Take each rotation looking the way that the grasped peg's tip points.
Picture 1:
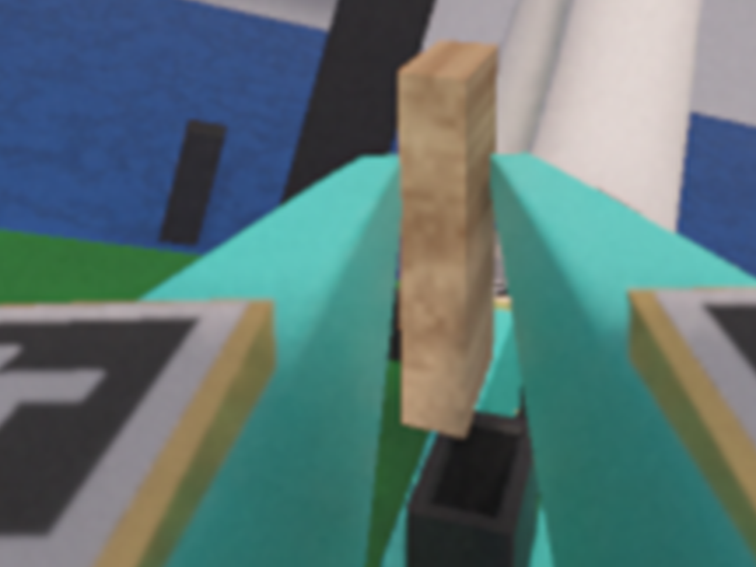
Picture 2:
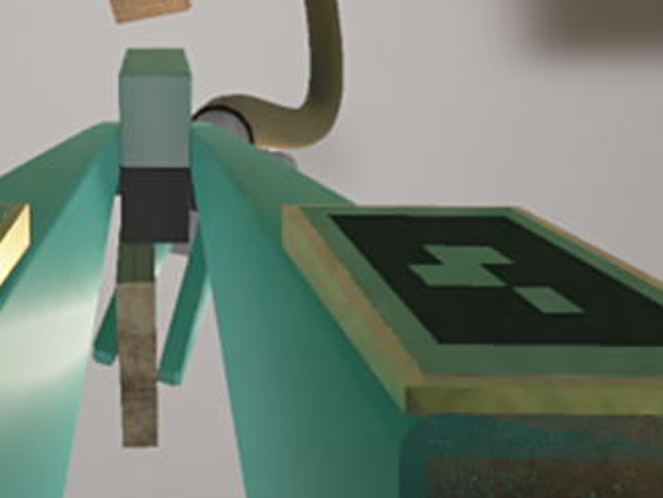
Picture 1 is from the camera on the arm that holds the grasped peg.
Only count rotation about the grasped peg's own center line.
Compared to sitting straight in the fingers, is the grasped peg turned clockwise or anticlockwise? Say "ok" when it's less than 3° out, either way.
clockwise

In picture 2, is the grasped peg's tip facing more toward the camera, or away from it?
toward
